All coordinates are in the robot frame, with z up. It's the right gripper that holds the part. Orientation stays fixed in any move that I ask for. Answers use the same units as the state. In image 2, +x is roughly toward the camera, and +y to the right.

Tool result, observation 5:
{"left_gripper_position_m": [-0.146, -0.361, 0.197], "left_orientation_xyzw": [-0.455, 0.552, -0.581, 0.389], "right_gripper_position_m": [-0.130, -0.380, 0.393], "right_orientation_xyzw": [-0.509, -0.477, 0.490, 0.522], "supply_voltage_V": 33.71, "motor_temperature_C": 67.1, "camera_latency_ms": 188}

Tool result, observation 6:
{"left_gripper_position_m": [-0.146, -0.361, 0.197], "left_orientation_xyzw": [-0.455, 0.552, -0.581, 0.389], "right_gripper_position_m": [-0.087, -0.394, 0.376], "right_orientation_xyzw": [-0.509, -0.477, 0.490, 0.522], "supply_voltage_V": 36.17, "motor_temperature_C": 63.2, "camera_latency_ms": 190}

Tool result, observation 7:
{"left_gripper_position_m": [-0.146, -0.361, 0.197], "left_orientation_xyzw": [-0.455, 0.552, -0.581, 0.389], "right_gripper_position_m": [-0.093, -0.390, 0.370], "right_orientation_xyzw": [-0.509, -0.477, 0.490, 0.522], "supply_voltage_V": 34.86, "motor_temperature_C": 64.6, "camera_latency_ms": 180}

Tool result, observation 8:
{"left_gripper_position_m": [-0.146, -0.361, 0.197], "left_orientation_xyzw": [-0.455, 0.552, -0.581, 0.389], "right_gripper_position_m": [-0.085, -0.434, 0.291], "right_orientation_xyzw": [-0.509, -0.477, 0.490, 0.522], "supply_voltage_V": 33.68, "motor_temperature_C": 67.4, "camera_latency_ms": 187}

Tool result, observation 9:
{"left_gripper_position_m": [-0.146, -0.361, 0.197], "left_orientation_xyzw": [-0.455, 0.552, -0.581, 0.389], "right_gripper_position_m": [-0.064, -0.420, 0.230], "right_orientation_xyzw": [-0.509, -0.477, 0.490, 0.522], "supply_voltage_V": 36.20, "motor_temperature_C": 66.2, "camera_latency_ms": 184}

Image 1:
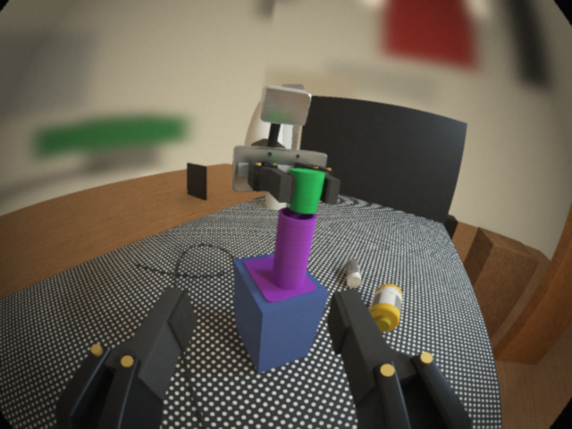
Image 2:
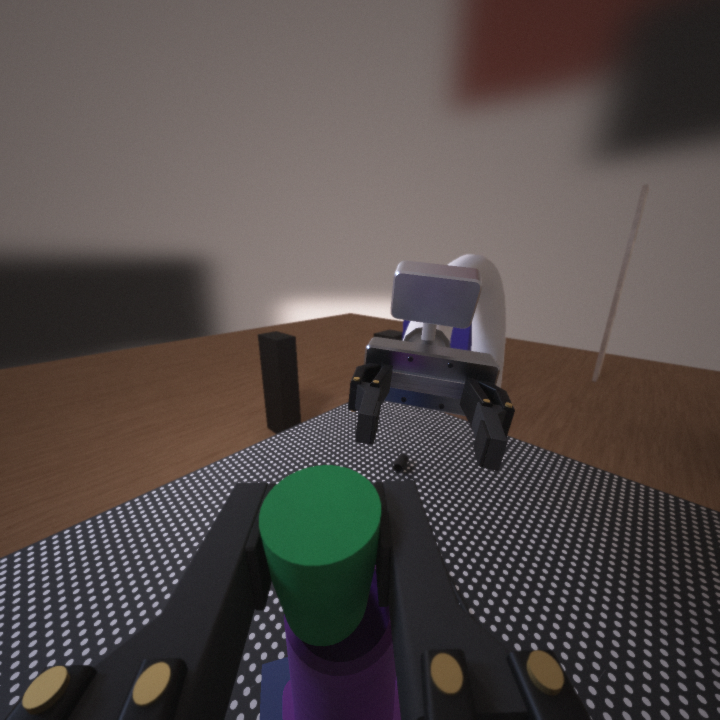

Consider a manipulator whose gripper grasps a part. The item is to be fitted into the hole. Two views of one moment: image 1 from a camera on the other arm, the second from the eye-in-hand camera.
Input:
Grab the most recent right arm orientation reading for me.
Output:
[-0.509, -0.477, 0.490, 0.522]
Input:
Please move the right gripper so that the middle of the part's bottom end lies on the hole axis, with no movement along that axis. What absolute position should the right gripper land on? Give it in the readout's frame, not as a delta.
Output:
[-0.064, -0.415, 0.230]
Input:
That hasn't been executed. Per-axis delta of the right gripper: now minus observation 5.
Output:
[0.066, -0.040, -0.163]
